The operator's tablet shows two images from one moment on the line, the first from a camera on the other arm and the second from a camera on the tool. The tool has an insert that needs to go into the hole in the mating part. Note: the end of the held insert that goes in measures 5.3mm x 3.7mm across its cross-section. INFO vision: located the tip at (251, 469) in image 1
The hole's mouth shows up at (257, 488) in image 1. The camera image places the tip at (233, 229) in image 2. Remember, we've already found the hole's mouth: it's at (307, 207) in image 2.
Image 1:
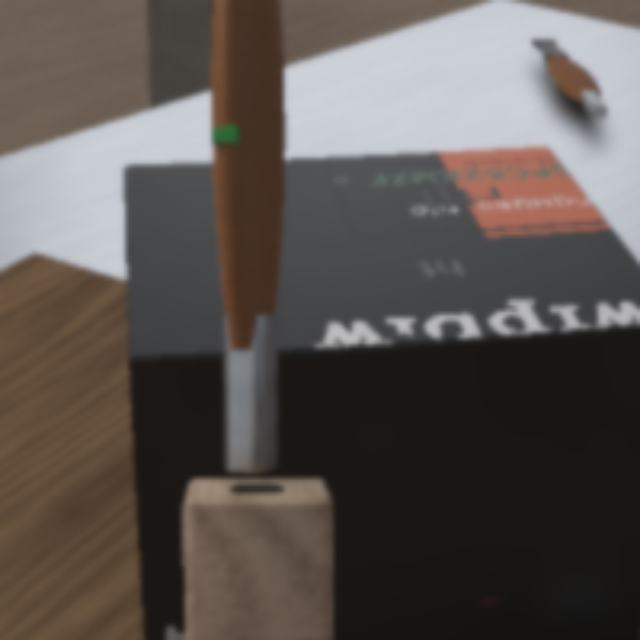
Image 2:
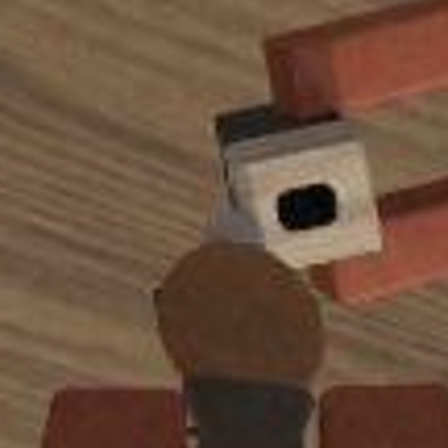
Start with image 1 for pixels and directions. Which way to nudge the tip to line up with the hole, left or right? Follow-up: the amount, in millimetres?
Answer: Right, 1 mm
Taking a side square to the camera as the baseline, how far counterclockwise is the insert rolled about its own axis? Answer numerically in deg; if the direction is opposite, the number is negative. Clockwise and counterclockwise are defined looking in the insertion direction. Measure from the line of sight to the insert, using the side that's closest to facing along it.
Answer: -19
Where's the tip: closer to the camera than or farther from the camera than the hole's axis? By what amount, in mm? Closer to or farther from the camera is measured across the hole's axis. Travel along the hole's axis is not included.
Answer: Farther, 8 mm
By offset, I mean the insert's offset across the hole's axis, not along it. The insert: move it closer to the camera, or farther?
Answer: Closer
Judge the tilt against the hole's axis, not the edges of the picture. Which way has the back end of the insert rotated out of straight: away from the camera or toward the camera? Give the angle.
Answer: Away from the camera, 2°
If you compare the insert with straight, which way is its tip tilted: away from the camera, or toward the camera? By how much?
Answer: Toward the camera, 2 degrees
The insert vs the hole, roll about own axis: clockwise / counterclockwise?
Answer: Clockwise
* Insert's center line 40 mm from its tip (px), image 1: (249, 26)
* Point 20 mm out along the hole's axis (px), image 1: (257, 250)
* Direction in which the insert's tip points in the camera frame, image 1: [0.00, 0.97, -0.22]
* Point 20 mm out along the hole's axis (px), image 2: (329, 251)
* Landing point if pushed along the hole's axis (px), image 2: (233, 227)
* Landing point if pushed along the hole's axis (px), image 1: (251, 477)
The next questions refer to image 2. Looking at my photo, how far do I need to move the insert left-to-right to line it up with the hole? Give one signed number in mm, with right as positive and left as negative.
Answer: +7 mm
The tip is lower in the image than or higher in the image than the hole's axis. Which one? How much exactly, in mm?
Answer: Lower, 2 mm
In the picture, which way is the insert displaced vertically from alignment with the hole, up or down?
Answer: Down
